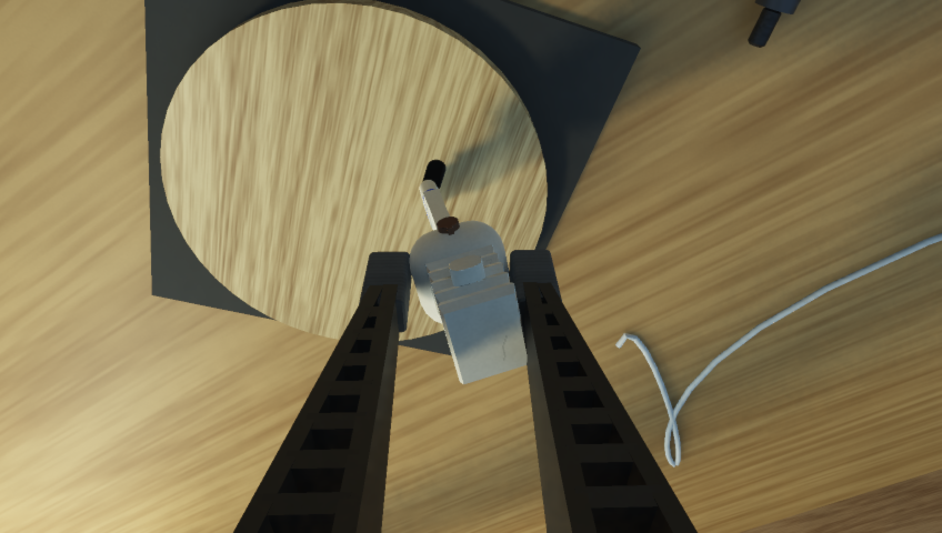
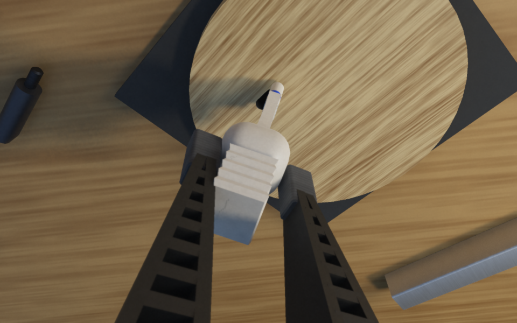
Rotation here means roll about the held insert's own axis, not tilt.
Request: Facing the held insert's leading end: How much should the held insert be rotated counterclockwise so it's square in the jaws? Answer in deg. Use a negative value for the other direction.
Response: +11.6

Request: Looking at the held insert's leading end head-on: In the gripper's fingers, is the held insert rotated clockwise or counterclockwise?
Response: Clockwise

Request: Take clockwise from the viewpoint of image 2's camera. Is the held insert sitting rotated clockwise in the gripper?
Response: No
